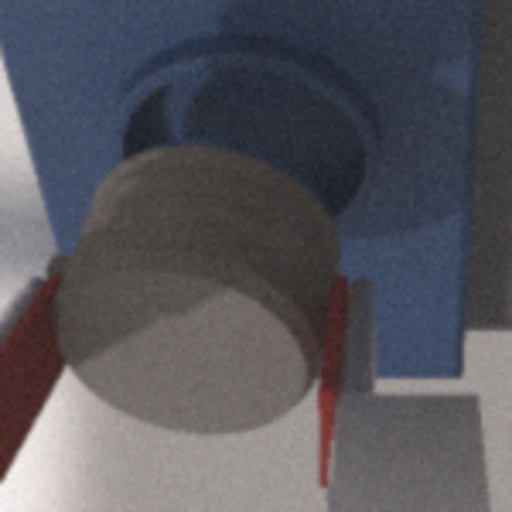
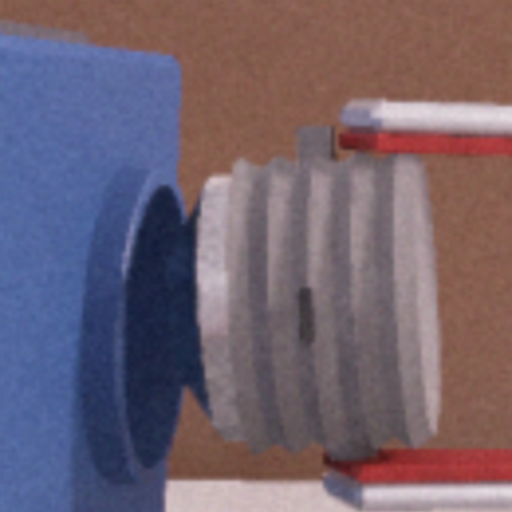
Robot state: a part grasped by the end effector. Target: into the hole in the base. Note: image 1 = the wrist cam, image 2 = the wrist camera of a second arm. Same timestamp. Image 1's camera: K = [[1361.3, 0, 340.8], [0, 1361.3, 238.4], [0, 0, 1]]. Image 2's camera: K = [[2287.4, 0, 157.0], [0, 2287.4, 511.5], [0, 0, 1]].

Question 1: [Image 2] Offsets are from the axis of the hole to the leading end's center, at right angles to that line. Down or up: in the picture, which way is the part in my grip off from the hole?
up
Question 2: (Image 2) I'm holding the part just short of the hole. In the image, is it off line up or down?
up
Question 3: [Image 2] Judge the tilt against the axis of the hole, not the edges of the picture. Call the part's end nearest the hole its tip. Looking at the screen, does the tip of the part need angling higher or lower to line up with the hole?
Higher
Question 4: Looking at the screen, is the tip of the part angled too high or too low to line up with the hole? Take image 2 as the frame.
Too low
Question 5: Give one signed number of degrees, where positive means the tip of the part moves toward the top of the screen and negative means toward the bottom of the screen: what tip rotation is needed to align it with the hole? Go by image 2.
6
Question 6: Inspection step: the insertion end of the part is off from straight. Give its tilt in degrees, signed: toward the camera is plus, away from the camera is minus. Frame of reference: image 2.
2°
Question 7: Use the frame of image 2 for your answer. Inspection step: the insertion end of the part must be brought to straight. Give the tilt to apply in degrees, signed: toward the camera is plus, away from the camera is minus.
-2°
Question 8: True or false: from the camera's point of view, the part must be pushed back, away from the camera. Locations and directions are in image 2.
True
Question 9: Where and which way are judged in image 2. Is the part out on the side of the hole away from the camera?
No
